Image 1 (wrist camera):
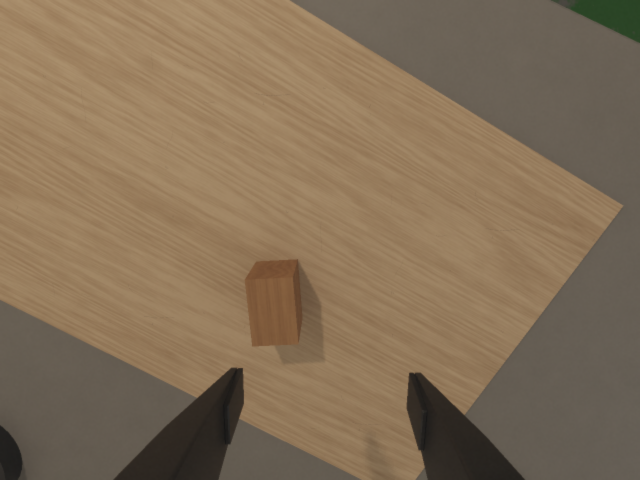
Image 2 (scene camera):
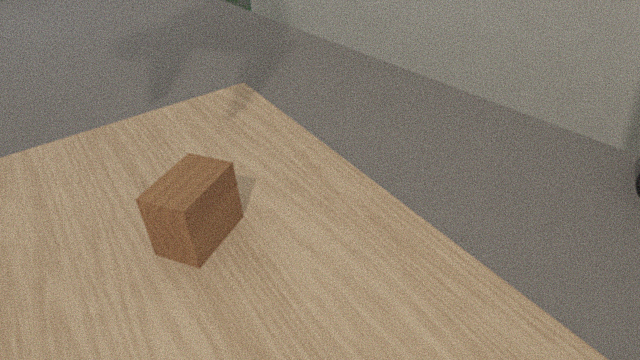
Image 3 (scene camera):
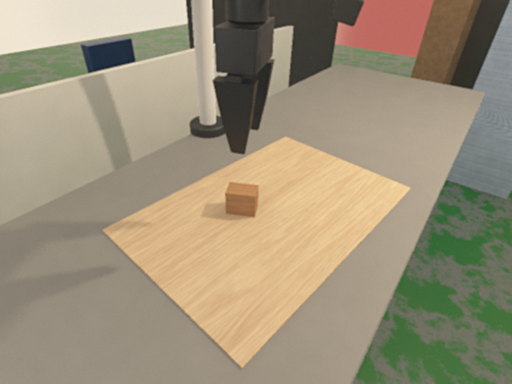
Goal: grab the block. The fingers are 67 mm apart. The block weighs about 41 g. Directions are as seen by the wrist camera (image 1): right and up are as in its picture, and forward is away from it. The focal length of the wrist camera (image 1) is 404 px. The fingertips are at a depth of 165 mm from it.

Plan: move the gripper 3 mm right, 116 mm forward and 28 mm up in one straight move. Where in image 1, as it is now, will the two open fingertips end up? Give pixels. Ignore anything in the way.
(279, 285) and (375, 287)

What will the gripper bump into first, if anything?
The block
